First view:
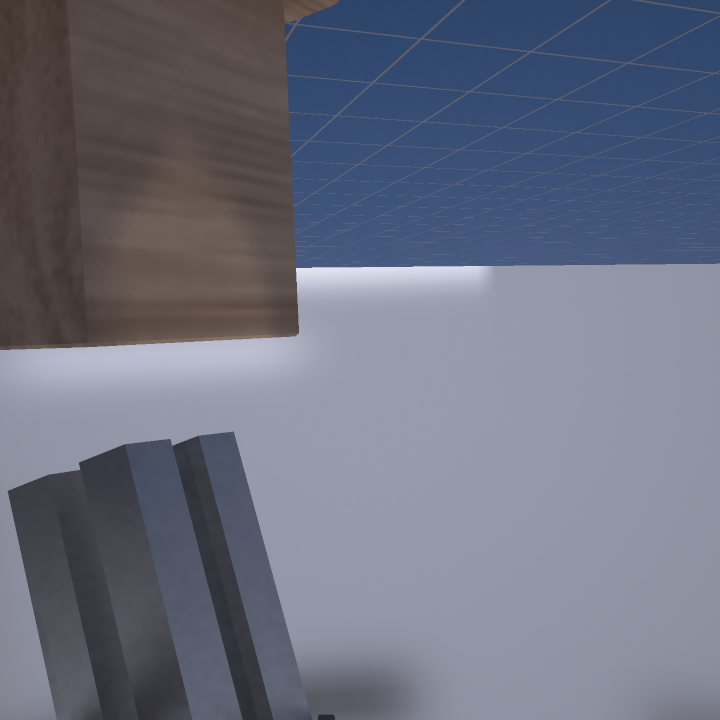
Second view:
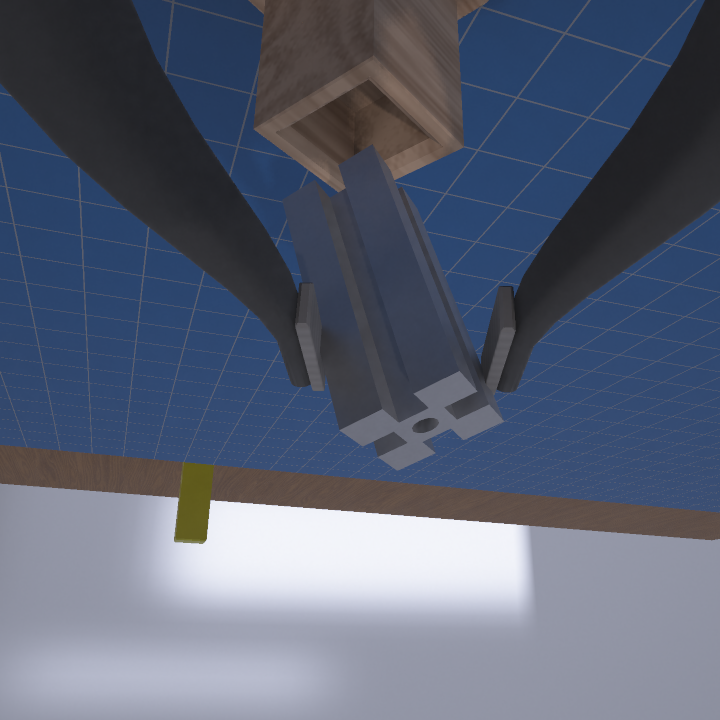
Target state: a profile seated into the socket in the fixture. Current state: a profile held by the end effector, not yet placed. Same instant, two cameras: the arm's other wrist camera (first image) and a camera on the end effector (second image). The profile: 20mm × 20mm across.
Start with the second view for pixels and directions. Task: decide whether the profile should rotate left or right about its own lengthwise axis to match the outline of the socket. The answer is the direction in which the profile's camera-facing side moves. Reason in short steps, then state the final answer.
Across its tip, its midline runs from x=309, y=229 to x=396, y=178
Matched to the socket, that would run from x=315, y=234 to x=390, y=172
So it's rolled about 11° right
So: left
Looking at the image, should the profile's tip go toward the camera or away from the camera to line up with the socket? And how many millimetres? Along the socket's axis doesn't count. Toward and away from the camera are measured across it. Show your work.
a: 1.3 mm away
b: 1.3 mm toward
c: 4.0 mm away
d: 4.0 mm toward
The second view: tip at x=352, y=204, socket at x=360, y=139
The first view: tip at x=126, y=459, socket at x=127, y=343
Let g be the gap along the axis, d the offset away from the second view's camera, and s the offset to the right in the second view
s ≈ -1.3 mm
In the second view it looks 12.2 mm out along the axis: 0.76 g + 0.65 d = 12.2
In the first view it looks 14.9 mm out along the axis: 1.0 g - 0.01 d = 14.9
Solving: g = 14.9 mm, d = 1.3 mm
So: b
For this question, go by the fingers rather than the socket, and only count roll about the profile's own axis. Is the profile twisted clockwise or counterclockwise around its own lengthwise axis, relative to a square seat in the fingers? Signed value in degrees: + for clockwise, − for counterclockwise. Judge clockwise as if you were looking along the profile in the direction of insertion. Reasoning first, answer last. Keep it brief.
Across its tip, its midline runs from x=309, y=229 to x=396, y=178
Square in the fingers, that would run from x=302, y=213 to x=401, y=195
So it's rolled about 27° counterclockwise
So: -27
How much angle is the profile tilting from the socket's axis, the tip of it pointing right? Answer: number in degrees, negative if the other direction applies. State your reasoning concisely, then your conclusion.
Tip at x=352, y=204
50 mm back along its center line: x=422, y=416
If it were straight, that would be at x=346, y=451
The difference has a component of 72.7 px right
At about 6.13 px/mm, that's 72.7 / 6.13 = 11.9 mm
Its tail end leans asin(11.9 / 50) = 14° that way, so its tip points left
So: -14
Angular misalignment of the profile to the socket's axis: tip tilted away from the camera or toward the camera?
away
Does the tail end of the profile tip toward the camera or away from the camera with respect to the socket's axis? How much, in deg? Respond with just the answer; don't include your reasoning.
toward, 13 deg
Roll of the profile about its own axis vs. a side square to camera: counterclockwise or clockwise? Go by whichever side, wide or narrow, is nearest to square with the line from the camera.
counterclockwise
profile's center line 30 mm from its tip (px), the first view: x=185, y=697
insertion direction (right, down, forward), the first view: [-0.04, -1.00, -0.05]
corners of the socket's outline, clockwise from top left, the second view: x=289, y=133, x=368, y=87, x=429, y=145, x=353, y=183
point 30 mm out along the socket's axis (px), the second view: x=357, y=268
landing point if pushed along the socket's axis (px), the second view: x=353, y=143
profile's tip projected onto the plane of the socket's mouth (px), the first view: x=119, y=344
